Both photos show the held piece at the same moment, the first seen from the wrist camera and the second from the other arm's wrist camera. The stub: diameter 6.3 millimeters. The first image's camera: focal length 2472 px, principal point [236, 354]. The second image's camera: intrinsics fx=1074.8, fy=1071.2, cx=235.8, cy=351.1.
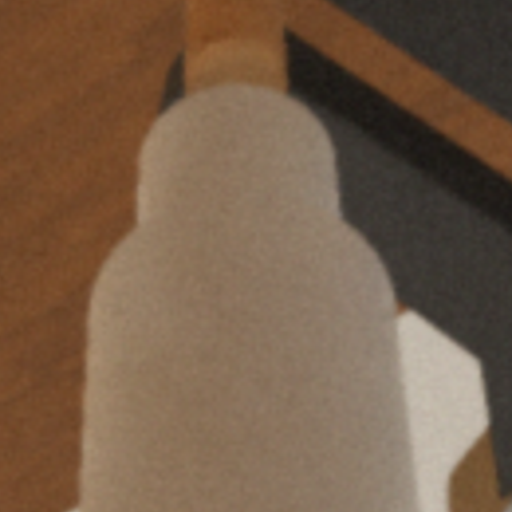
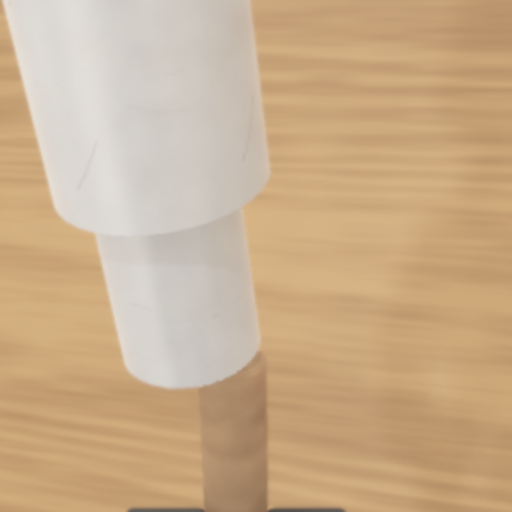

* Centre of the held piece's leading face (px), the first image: [237, 167]
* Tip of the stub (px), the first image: [236, 89]
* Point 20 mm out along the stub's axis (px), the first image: [238, 229]
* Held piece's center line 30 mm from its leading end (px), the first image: [248, 474]
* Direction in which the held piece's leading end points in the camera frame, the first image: [-0.02, -0.59, 0.81]
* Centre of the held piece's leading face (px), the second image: [192, 348]
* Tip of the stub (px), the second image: [232, 356]
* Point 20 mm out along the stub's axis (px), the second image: [227, 145]
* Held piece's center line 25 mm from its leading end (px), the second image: [142, 76]
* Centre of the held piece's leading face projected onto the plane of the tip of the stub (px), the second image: [193, 371]
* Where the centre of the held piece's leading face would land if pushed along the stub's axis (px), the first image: [236, 152]

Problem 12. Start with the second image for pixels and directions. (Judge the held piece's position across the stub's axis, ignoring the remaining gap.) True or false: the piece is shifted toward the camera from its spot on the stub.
True

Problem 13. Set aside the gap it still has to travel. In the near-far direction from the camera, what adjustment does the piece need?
Move it farther from the camera.

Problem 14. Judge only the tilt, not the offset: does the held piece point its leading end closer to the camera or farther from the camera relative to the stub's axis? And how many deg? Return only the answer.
Farther, 5°

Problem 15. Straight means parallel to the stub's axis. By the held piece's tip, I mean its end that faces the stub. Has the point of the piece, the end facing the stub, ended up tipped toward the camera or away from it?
Away from it

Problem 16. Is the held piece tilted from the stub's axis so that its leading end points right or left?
Right

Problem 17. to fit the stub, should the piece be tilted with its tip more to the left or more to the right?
left

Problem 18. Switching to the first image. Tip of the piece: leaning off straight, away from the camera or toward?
Toward

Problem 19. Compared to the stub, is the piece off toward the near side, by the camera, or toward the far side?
Toward the far side, 4 mm.

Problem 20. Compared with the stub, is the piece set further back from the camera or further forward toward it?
Further back
